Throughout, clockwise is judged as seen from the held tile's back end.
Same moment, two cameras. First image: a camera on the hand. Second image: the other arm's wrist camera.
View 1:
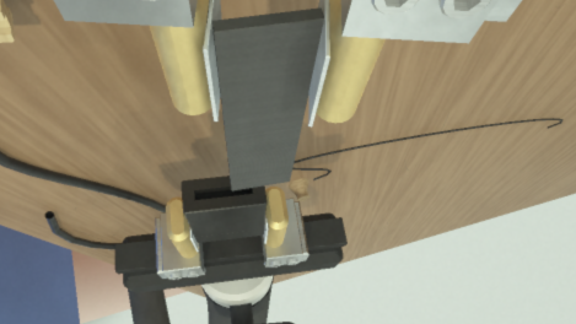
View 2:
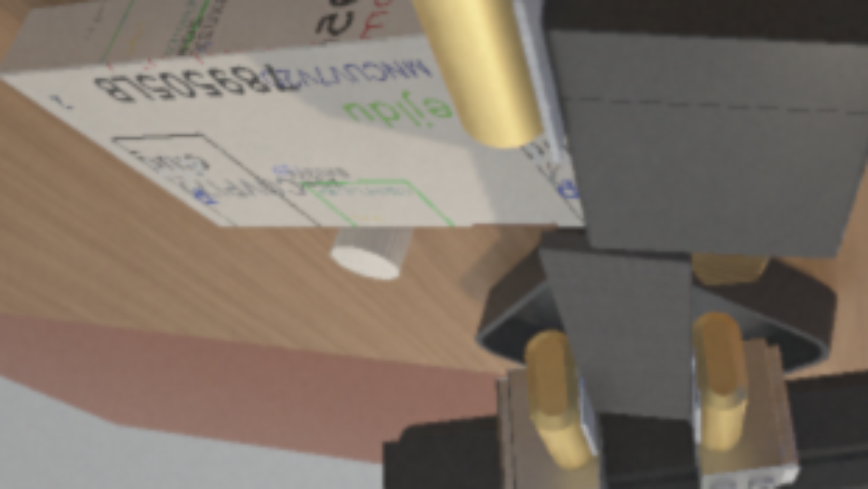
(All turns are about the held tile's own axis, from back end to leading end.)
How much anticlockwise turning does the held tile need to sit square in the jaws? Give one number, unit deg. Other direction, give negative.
-13

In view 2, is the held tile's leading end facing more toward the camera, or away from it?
toward

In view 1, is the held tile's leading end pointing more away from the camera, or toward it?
away
